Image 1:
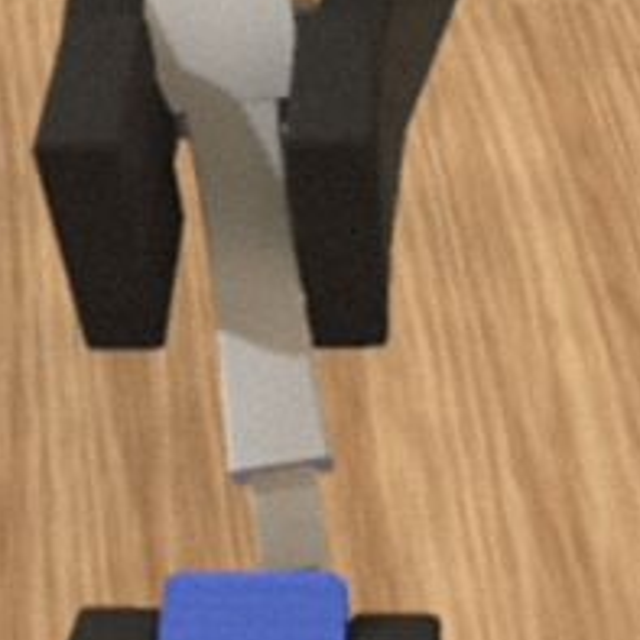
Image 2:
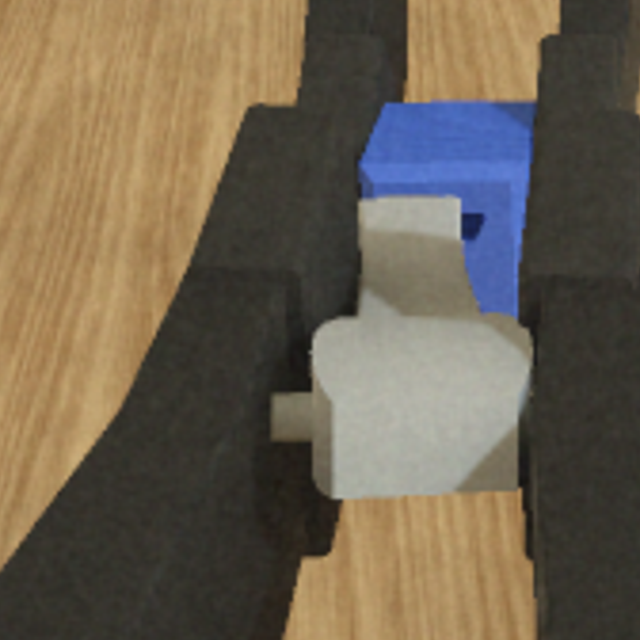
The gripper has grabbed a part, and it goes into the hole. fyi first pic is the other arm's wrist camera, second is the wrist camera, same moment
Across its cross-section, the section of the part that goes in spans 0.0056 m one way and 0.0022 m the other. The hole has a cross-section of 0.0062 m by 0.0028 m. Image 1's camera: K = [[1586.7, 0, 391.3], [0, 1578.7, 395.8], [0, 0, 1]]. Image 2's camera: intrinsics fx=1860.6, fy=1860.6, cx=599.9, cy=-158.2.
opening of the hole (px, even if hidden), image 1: [254, 589]
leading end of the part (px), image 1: [296, 571]
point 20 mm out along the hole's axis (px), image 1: [266, 378]
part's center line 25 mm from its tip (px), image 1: [258, 290]
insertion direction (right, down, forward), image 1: [-0.01, 0.88, -0.47]
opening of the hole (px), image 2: [450, 227]
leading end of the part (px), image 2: [407, 204]
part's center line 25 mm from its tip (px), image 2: [413, 284]
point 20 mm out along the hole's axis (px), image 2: [420, 339]
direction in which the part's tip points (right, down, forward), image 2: [-0.12, -0.04, 0.99]
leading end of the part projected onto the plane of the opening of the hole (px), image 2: [408, 201]
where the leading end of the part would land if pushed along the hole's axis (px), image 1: [295, 579]
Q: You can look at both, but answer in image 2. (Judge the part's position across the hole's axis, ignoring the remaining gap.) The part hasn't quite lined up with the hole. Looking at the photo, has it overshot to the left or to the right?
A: It has overshot to the left.
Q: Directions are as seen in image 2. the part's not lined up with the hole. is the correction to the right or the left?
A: to the right
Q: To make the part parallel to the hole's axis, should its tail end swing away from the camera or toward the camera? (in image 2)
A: away
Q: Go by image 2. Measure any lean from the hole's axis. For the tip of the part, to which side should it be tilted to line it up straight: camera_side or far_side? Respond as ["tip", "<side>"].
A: ["tip", "camera_side"]
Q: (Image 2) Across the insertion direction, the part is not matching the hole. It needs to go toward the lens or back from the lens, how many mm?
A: Back from the lens, 1 mm.
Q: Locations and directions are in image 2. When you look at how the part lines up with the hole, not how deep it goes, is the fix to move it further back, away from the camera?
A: Yes
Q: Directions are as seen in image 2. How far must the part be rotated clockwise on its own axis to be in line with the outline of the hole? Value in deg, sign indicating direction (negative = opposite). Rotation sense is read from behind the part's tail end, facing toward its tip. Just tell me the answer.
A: -2
